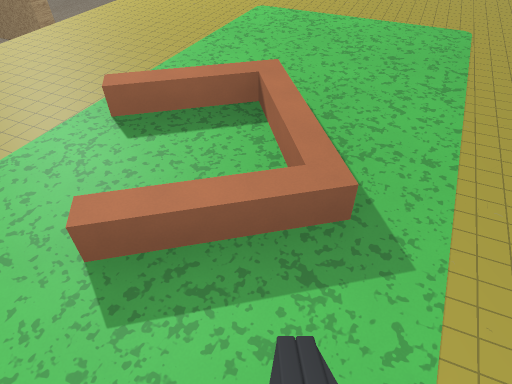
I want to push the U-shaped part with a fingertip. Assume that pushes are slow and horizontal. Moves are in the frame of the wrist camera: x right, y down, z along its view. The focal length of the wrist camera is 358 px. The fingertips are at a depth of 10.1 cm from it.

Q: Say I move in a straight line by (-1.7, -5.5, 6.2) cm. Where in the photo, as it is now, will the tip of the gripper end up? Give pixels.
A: (242, 166)

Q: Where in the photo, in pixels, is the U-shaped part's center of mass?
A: (232, 131)

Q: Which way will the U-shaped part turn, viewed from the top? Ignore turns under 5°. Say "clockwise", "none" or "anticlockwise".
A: none

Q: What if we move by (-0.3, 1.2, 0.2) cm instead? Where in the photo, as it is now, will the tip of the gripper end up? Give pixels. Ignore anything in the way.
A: (283, 383)
